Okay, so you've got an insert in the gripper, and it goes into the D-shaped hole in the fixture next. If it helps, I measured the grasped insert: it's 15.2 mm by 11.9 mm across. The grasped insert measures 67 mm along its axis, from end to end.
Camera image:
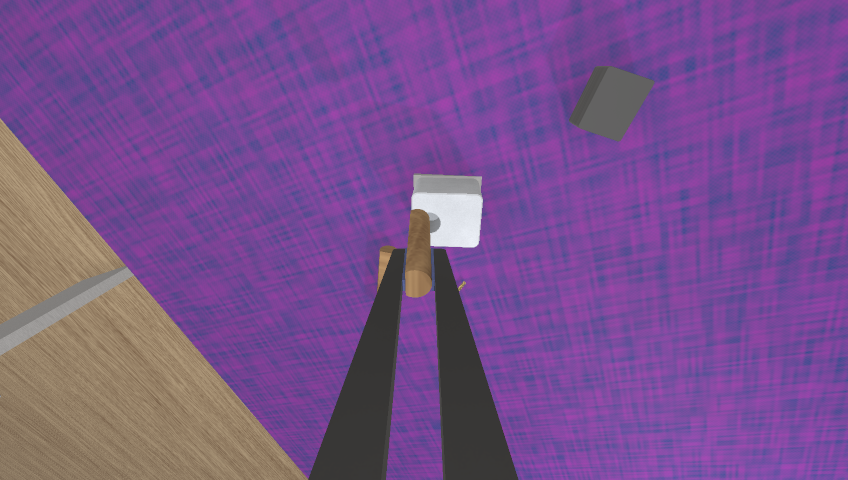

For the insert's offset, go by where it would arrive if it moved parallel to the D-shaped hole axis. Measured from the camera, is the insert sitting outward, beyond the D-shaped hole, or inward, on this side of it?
Inward
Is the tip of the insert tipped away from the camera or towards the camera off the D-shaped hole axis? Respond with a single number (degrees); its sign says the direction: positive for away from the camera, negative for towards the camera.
-0.5
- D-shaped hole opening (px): (429, 223)
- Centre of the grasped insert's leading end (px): (417, 219)
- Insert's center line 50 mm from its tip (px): (415, 263)
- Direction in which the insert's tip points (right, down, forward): [0.00, -0.49, 0.87]
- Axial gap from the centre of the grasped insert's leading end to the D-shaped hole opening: 19.6 mm
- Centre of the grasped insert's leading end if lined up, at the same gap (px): (427, 236)
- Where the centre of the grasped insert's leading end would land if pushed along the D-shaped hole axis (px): (420, 208)
